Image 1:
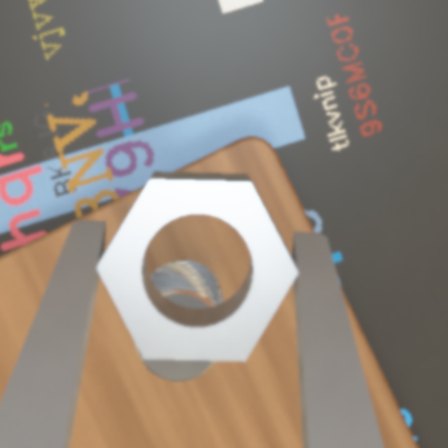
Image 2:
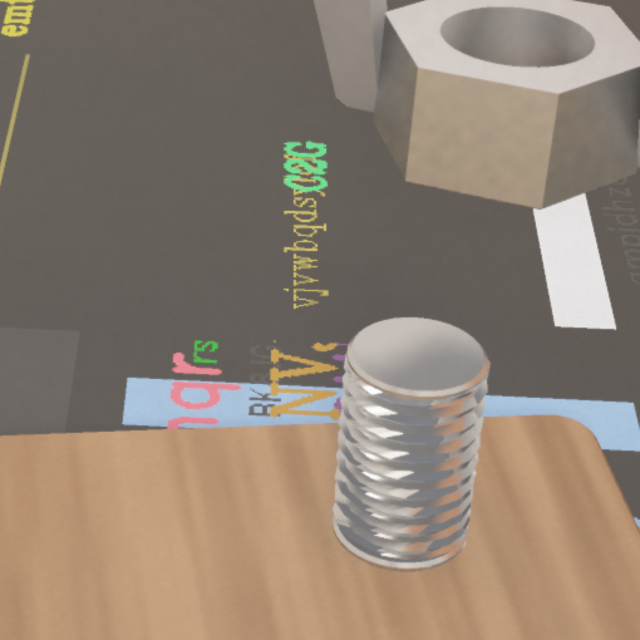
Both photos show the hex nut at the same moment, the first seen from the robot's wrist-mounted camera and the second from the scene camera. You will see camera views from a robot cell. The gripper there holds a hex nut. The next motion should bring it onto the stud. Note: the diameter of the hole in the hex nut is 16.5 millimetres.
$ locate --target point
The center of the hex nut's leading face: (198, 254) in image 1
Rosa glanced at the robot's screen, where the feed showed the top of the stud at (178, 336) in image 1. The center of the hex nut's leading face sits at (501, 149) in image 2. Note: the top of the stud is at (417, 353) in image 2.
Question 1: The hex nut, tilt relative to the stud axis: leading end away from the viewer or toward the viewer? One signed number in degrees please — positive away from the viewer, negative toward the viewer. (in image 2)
-3
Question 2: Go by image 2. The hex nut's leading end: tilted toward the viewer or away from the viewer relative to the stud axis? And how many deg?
Toward, 3 deg
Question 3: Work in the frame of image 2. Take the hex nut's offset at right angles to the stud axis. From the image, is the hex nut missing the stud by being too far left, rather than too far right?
No
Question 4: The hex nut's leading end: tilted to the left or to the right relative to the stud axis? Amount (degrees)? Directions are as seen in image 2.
Left, 1 deg
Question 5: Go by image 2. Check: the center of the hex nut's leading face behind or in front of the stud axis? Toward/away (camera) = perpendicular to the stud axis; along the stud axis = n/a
Behind
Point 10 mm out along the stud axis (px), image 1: (176, 353)
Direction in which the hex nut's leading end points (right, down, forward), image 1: [-0.02, 0.10, 1.00]
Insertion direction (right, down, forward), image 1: [-0.02, 0.05, 1.00]
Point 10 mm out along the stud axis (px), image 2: (426, 276)
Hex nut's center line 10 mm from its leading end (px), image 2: (513, 66)
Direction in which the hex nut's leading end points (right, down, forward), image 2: [-0.01, 0.86, 0.50]
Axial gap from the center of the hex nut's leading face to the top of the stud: 17.4 mm
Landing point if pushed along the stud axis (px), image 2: (485, 282)
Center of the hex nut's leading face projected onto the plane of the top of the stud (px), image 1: (199, 233)
